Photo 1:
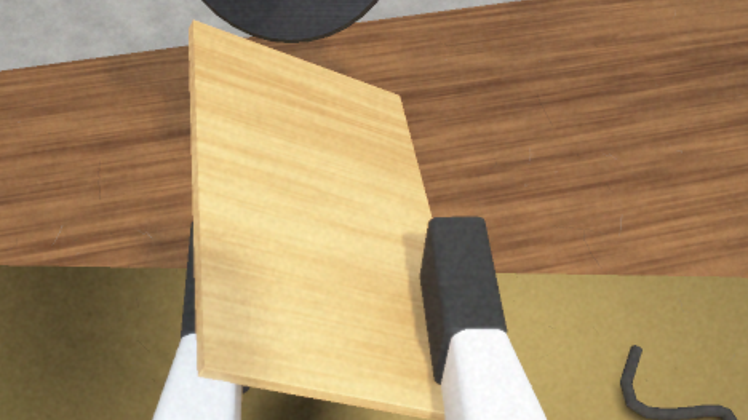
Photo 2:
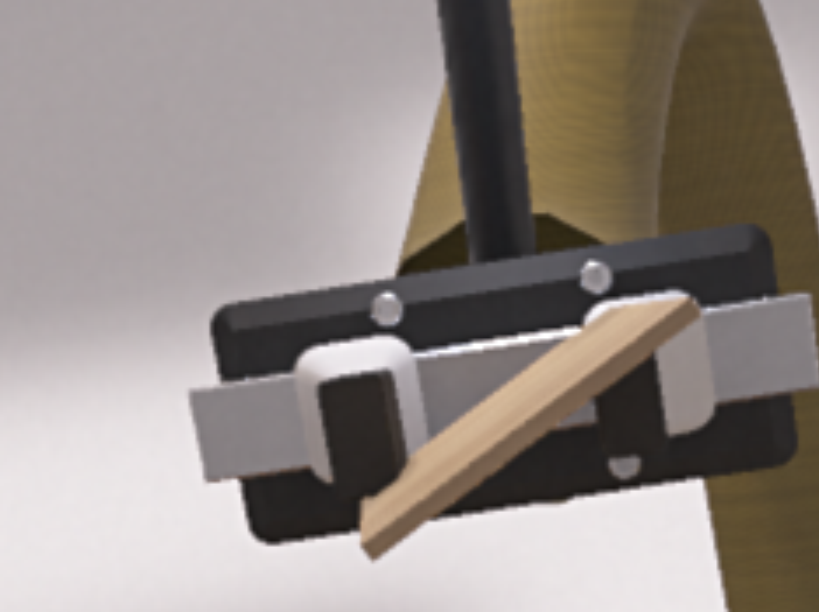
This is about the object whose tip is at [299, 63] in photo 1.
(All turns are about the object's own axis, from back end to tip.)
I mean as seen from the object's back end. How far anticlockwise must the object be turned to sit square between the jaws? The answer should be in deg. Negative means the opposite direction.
27.6
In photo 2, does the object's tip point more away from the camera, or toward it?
Toward
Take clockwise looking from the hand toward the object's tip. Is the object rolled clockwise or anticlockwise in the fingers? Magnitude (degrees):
Clockwise, 27.6°
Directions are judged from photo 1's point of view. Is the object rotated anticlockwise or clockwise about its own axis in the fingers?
Clockwise
